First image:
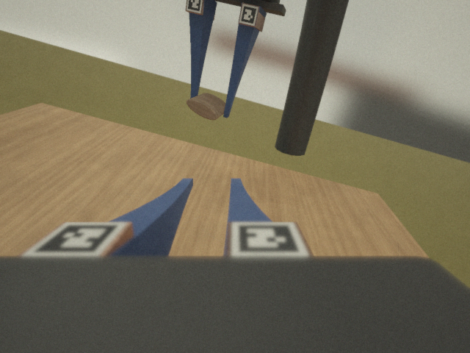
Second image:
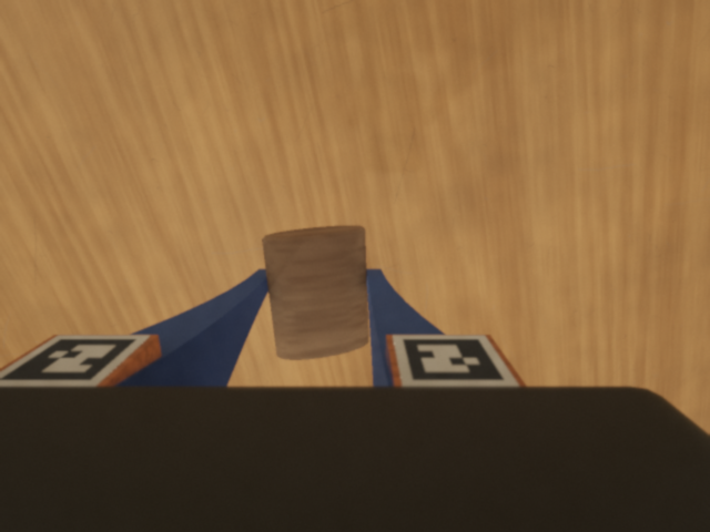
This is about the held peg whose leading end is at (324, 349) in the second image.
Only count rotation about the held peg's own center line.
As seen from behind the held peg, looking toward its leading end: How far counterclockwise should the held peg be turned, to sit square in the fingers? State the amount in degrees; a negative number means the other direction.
-14.2

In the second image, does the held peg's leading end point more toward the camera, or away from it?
Away

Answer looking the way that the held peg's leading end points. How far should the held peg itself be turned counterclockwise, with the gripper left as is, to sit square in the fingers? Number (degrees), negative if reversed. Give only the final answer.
-14.2

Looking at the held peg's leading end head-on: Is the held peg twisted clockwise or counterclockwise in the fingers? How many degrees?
Clockwise, 14.2°

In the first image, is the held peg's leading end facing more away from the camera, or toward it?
Toward

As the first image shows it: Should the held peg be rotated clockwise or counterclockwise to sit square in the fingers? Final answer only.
Counterclockwise
